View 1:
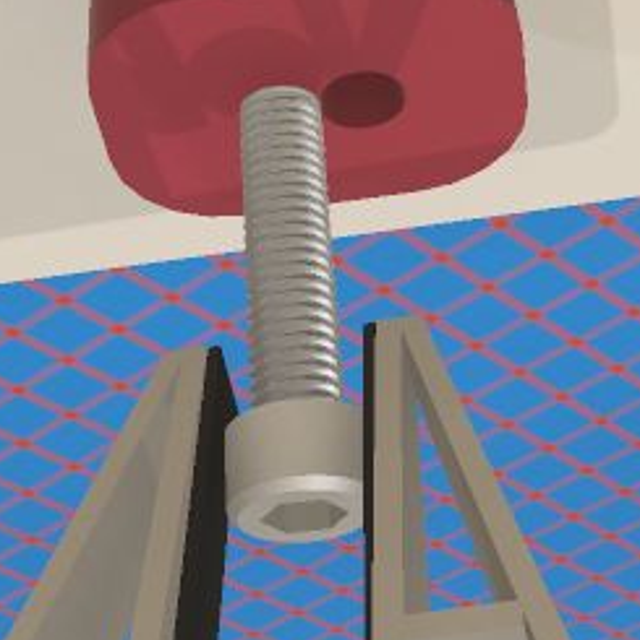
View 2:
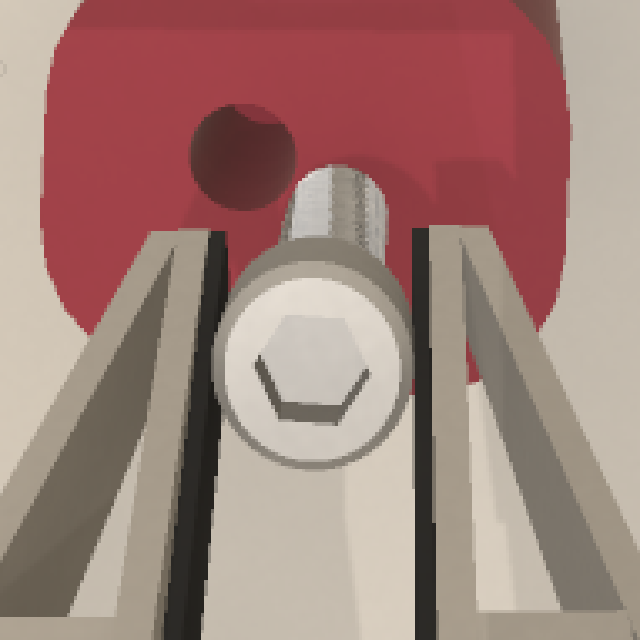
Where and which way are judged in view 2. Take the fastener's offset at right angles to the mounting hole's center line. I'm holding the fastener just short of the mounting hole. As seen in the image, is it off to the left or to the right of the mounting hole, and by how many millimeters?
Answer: To the right, 6.2 mm
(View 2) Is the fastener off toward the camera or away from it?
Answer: away
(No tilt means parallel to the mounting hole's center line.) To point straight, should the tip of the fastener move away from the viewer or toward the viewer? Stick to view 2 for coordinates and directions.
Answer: toward
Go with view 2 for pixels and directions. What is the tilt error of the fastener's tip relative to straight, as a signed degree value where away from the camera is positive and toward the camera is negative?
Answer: +6°
